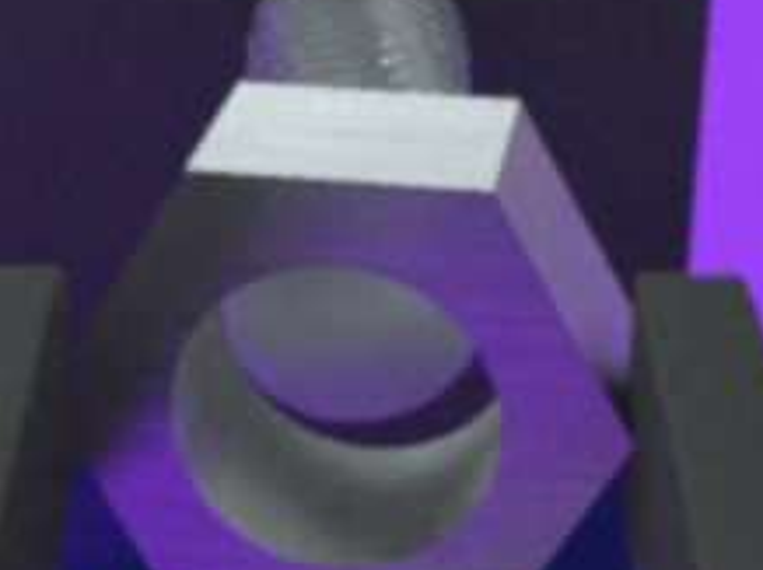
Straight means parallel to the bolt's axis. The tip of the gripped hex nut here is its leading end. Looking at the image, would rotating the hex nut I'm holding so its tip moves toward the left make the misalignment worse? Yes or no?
No

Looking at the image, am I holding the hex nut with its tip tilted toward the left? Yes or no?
No

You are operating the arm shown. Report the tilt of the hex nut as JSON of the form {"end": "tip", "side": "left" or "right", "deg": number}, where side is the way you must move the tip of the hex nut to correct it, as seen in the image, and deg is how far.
{"end": "tip", "side": "left", "deg": 8}

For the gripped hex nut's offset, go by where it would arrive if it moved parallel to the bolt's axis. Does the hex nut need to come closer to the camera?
No.

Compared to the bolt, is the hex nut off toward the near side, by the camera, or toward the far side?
Toward the near side, 6 mm.

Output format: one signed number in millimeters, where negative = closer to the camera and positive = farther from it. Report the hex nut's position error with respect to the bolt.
-6

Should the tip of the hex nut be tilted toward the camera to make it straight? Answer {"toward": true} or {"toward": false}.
{"toward": true}

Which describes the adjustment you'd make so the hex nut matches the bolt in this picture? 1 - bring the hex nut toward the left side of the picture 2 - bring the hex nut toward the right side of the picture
1
